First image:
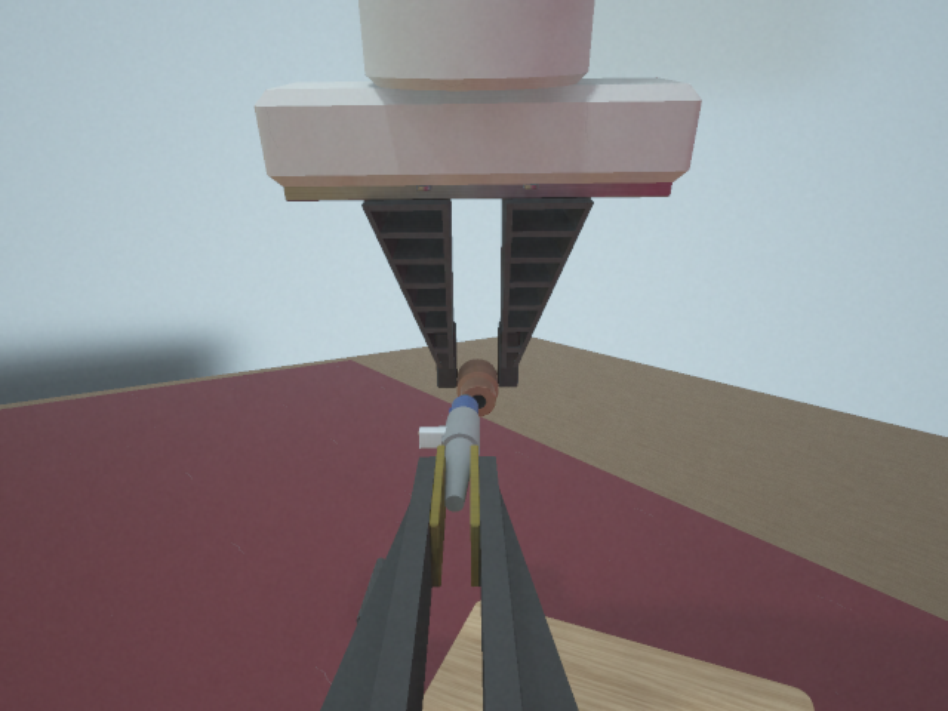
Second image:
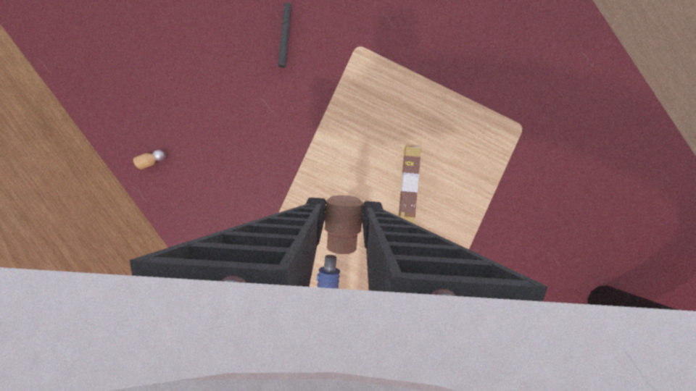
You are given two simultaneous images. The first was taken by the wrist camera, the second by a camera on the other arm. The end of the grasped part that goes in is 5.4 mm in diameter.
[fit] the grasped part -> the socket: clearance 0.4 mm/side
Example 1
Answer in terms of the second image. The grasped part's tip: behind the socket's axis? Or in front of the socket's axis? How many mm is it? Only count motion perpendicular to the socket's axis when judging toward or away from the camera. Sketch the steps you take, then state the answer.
The second image: tip at [330, 256], socket at [341, 248]
The first image: tip at [465, 400], socket at [478, 401]
Let g be the gap along the axis, d the offset away from the second image's camera, and s the offset to the right in the second image
s ≈ -4.7 mm
In the second image it looks 3.7 mm out along the axis: 0.94 g - 0.35 d - 0.01 s = 3.7
In the first image it looks -0.8 mm out along the axis: 0.47 g + 0.88 d + 0.03 s = -0.8
Solving: g = 3.0 mm, d = -2.4 mm
Answer: 2.4 mm in front
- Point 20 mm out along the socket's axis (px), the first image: [478, 428]
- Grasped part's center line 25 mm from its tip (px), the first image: [462, 432]
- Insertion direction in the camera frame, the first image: [0.01, -0.39, 0.92]
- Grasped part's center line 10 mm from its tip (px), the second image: [328, 277]
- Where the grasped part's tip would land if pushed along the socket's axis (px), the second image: [331, 250]
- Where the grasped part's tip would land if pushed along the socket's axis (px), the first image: [466, 396]
